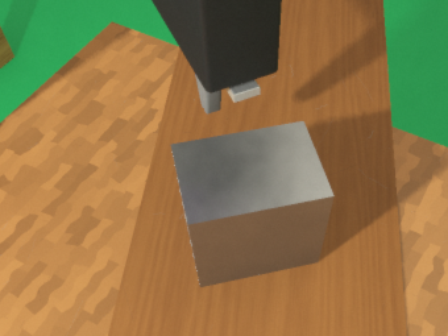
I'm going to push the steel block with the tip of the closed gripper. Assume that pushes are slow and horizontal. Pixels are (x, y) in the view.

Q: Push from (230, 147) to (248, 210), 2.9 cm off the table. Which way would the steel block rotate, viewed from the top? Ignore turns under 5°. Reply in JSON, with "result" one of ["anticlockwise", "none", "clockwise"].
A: {"result": "none"}

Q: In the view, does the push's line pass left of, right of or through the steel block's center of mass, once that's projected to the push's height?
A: Through it

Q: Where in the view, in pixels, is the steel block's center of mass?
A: (249, 207)

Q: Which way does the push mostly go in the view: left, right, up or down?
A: down
